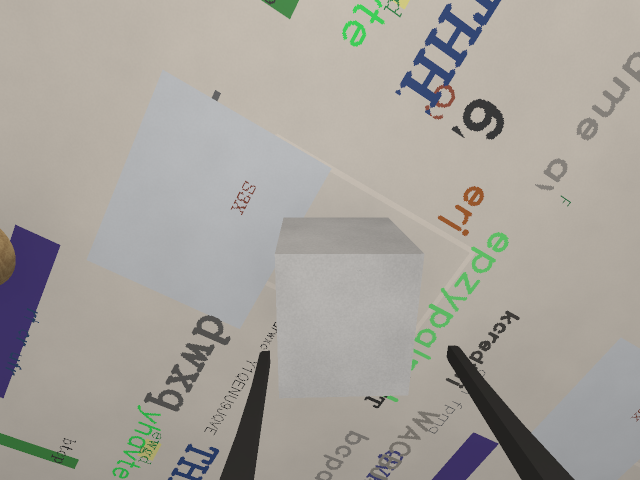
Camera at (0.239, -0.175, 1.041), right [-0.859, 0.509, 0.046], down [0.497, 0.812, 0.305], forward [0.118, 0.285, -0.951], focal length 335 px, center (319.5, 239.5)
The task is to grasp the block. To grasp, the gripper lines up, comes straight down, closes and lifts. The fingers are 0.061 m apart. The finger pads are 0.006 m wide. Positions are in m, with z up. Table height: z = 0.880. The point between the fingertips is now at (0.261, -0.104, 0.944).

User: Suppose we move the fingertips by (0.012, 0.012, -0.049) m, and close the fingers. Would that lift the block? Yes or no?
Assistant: Yes

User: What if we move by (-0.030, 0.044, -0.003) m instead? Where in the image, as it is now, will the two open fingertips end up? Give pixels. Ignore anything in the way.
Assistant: (403, 397) and (561, 392)

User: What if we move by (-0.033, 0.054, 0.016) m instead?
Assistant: (440, 461) and (619, 453)

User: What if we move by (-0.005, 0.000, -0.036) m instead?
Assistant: (287, 299) and (424, 296)

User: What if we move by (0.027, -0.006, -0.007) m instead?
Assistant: (199, 364) and (366, 359)

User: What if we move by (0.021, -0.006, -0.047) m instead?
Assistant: (235, 305) and (363, 302)

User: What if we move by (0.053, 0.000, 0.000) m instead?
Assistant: (145, 424) and (315, 417)
